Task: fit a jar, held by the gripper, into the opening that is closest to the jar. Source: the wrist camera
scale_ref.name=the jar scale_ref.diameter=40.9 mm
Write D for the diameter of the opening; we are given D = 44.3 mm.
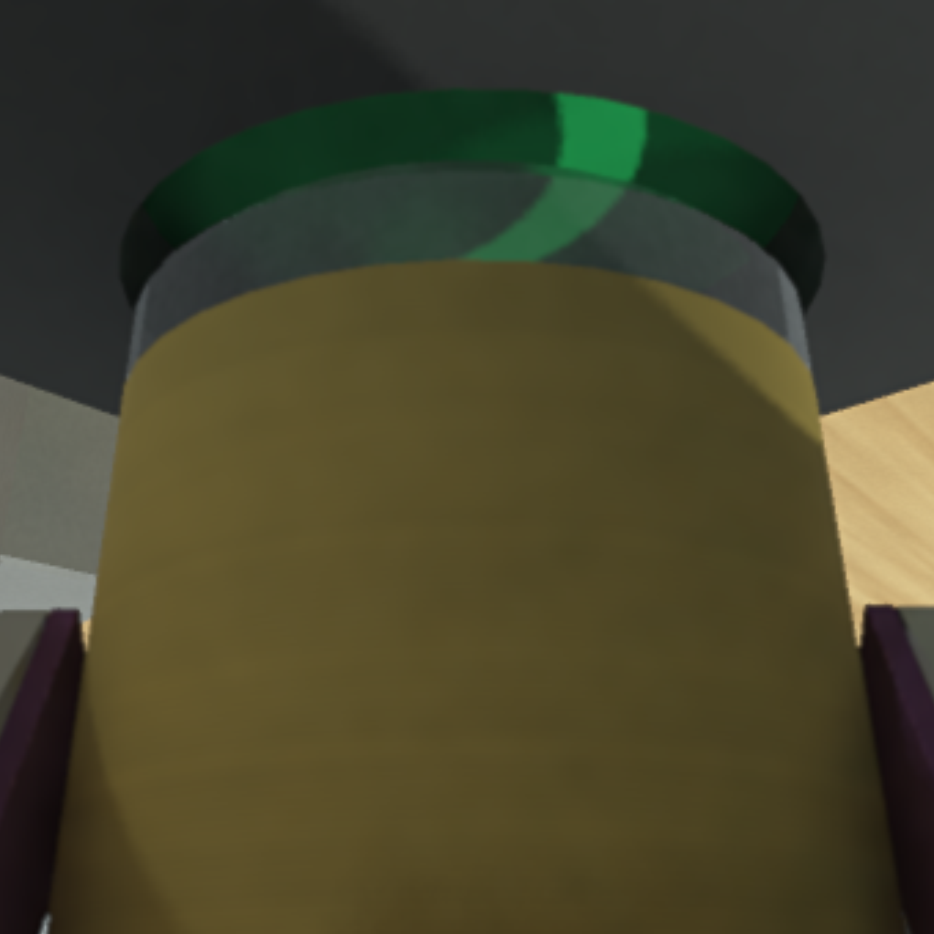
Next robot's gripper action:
It's lined up and straight, so guide it straight in.
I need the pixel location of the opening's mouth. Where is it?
(470, 295)
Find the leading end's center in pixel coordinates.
(467, 322)
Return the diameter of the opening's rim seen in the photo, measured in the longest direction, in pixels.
703
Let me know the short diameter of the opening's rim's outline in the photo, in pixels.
340
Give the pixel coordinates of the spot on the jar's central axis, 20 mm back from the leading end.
(470, 649)
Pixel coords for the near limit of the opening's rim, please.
(468, 88)
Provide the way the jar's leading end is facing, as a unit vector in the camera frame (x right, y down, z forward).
[0.00, -0.82, 0.57]
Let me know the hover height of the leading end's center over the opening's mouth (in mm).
2
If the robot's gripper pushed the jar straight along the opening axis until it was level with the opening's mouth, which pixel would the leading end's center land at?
(466, 296)
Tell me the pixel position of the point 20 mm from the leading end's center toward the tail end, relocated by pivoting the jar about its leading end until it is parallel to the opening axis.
(470, 649)
